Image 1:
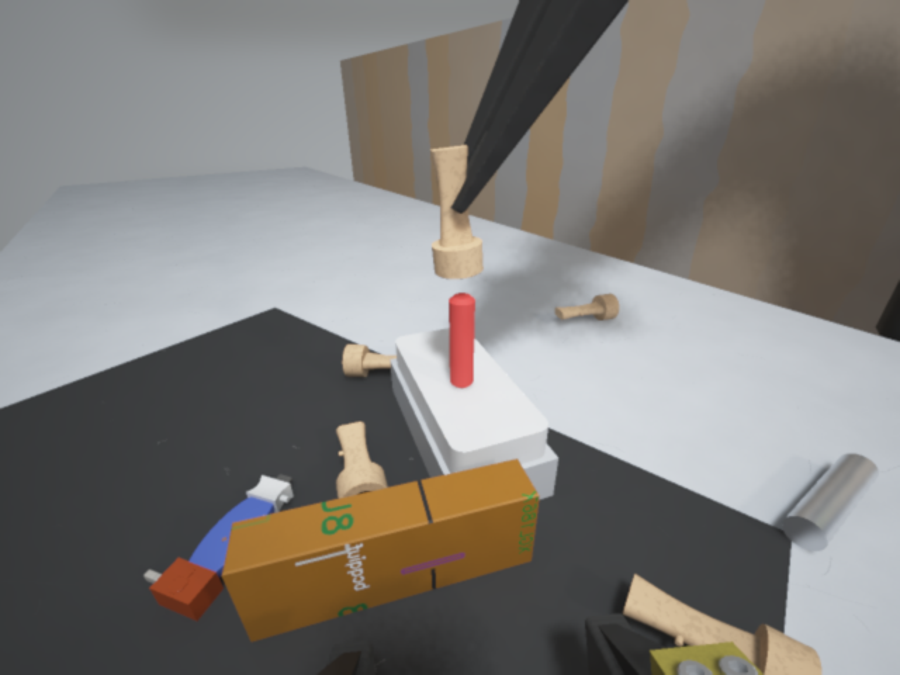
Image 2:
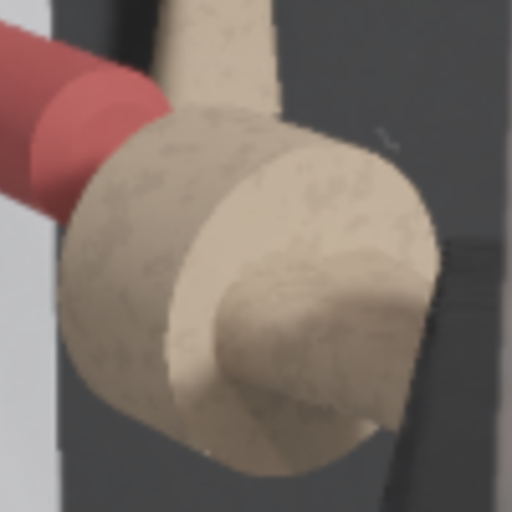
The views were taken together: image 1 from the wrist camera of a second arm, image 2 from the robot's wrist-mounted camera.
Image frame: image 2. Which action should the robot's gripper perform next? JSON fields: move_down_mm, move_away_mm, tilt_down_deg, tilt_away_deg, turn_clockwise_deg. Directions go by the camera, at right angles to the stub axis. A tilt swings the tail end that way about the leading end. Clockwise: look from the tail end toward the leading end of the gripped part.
{"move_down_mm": -4.4, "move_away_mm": -2.0, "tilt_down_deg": 2, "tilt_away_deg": -4, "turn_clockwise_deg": 0}
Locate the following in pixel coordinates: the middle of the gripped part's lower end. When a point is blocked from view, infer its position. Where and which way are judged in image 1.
(458, 270)
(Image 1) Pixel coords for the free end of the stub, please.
(461, 295)
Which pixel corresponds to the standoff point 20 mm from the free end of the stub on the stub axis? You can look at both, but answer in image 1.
(461, 252)
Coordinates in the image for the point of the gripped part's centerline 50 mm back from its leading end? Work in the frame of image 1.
(449, 149)
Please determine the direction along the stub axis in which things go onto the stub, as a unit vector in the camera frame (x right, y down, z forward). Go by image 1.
[0.01, 0.88, 0.48]
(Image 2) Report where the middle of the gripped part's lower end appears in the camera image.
(191, 263)
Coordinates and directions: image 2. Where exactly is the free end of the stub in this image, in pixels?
(119, 158)
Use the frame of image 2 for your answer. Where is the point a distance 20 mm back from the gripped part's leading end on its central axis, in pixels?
(381, 345)
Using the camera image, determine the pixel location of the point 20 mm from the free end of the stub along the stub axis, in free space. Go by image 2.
(276, 228)
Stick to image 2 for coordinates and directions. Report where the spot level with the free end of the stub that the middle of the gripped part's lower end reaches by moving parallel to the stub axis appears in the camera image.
(113, 225)
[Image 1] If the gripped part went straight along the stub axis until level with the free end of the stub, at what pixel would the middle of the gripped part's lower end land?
(458, 292)
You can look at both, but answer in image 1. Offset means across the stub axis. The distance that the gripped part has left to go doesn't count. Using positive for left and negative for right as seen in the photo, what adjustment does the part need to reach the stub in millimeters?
-1.3 mm
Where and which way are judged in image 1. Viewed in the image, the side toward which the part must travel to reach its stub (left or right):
Right
